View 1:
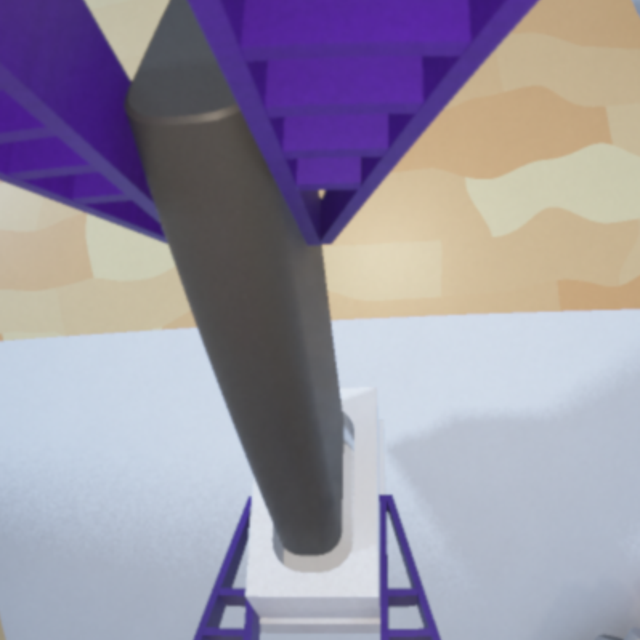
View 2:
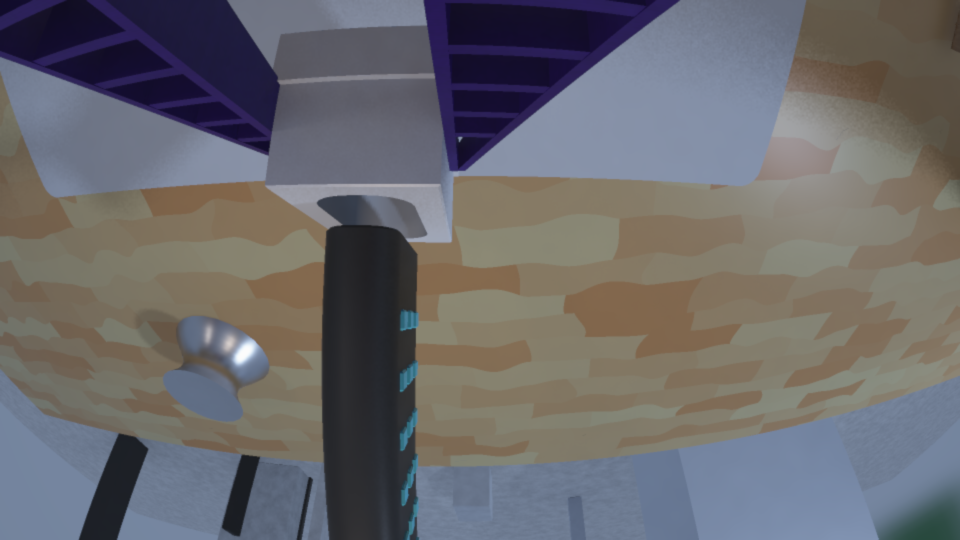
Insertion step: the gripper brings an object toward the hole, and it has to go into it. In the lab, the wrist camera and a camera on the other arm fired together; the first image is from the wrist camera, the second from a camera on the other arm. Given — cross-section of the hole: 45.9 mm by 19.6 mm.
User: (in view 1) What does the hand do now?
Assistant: It's lined up and straight, so push it straight in.
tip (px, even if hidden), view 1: (312, 476)
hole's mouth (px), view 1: (314, 484)
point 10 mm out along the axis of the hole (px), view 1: (310, 466)
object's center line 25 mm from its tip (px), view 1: (300, 425)
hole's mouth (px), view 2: (379, 221)
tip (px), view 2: (378, 242)
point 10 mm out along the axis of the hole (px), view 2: (377, 265)
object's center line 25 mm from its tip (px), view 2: (375, 354)
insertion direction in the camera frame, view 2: [0.01, -0.99, 0.13]
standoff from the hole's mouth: 4.8 mm
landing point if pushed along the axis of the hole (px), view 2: (379, 221)
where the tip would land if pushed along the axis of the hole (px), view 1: (314, 484)
